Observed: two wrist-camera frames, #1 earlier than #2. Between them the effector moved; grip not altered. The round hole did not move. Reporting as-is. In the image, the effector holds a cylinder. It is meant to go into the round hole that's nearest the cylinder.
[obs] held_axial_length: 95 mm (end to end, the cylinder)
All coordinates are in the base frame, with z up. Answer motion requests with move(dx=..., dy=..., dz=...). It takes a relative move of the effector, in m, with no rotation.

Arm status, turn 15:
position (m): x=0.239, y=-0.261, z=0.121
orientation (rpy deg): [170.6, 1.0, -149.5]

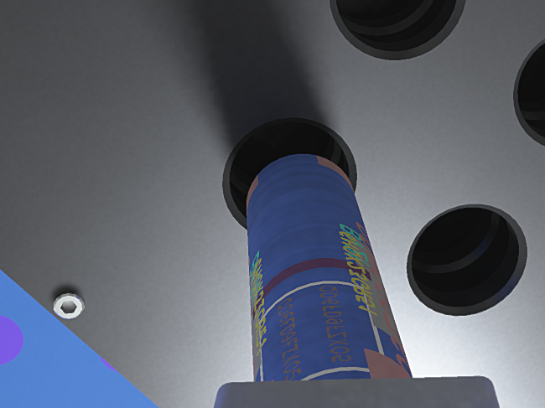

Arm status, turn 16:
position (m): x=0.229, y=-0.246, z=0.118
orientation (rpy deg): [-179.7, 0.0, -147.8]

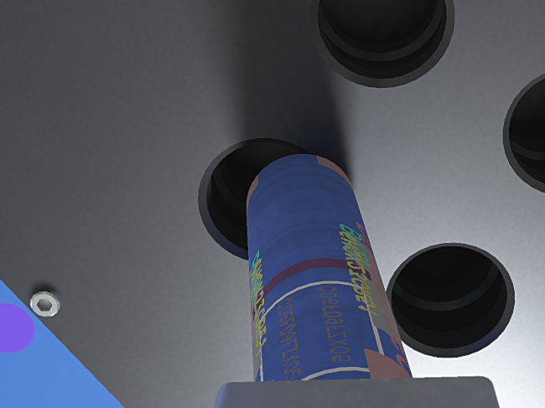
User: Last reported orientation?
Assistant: [-179.7, 0.0, -147.8]
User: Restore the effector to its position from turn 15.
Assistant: move(dx=0.010, dy=-0.015, dz=0.003)
